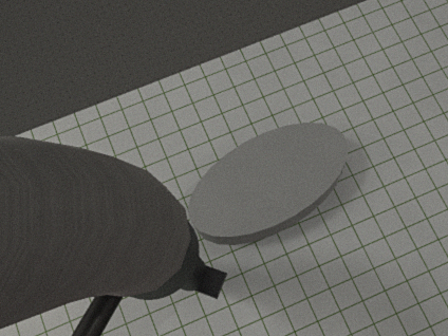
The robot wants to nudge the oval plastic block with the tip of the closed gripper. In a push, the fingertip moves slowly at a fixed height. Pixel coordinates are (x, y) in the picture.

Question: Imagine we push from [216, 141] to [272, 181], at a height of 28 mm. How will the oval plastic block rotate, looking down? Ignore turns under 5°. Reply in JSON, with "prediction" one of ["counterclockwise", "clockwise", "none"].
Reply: {"prediction": "none"}
